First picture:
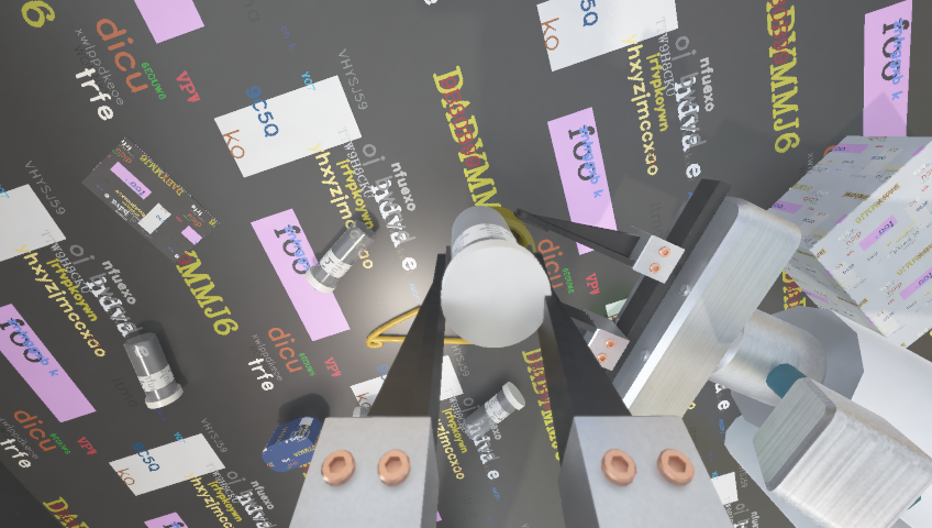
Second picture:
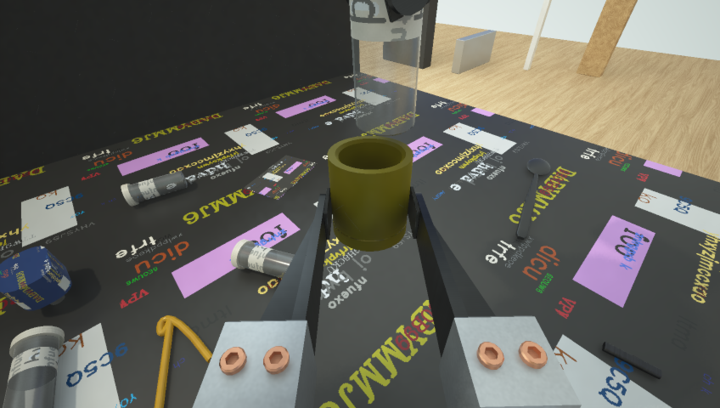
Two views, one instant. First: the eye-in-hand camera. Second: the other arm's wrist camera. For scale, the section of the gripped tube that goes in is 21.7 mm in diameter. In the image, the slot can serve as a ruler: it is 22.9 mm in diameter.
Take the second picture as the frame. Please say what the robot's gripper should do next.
Swing the gripped tube's tail end 4.1° to the far side, pivoting on its tip. Move the gripped tube 5.1 mm left and 11.8 mm to the near side. Then guide it straight in.
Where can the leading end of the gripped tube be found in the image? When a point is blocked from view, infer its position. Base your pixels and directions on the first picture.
(479, 232)
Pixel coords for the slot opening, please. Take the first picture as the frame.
(498, 254)
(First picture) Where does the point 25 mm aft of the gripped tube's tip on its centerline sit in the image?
(484, 252)
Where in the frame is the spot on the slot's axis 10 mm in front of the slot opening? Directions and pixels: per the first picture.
(500, 260)
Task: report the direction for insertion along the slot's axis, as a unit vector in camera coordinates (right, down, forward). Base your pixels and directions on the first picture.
[0.01, -0.26, 0.97]
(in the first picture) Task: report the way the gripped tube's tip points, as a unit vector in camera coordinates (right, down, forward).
[-0.04, -0.31, 0.95]
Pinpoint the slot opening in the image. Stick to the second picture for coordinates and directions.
(370, 152)
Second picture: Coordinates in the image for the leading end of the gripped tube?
(385, 124)
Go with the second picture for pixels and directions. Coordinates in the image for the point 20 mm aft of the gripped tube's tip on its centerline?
(385, 68)
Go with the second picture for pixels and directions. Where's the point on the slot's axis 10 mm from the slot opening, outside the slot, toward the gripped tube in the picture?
(370, 125)
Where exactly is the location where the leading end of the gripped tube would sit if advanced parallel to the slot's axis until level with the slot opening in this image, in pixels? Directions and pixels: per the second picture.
(384, 139)
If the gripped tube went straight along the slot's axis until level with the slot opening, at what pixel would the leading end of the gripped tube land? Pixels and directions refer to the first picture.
(479, 229)
